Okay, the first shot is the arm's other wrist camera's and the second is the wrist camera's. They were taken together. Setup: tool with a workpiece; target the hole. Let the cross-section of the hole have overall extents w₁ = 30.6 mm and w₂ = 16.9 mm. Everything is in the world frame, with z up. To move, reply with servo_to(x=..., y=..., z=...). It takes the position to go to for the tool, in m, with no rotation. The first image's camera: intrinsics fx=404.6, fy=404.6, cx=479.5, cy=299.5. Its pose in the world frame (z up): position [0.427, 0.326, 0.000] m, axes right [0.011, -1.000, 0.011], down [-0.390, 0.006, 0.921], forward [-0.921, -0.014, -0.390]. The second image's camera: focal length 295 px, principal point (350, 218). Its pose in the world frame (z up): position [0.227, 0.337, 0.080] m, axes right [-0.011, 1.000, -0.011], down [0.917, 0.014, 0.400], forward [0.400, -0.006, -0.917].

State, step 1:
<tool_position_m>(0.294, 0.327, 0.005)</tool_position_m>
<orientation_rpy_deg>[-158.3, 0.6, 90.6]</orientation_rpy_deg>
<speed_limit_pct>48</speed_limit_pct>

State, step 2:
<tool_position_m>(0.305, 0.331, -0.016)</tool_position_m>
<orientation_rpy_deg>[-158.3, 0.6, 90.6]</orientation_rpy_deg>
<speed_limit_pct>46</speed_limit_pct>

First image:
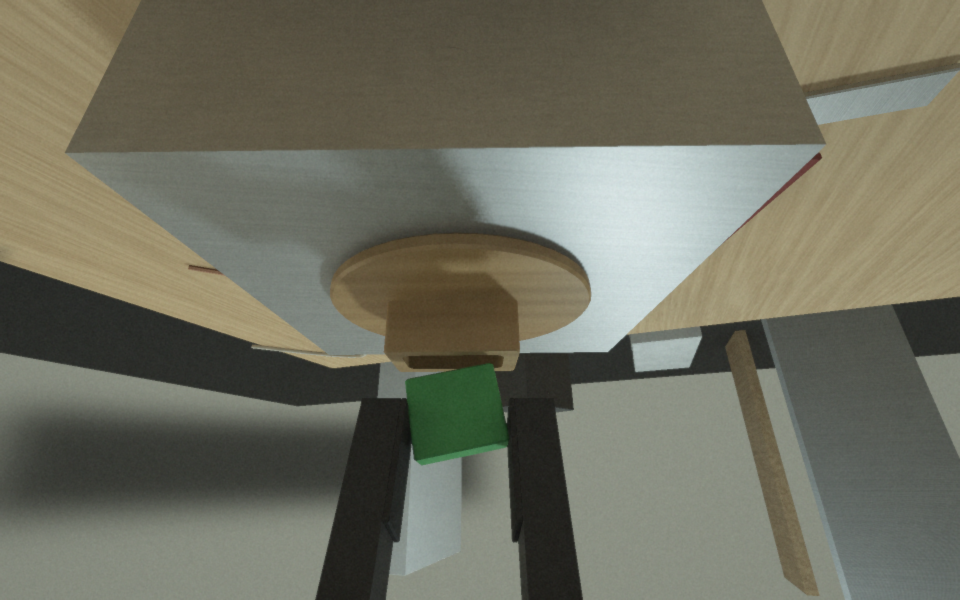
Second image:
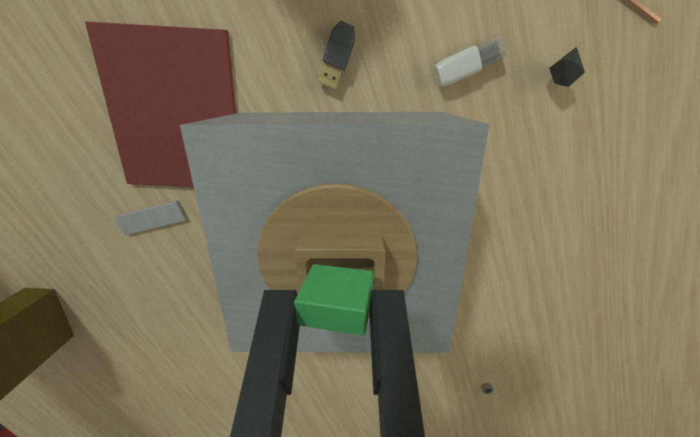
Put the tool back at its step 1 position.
servo_to(x=0.294, y=0.327, z=0.005)
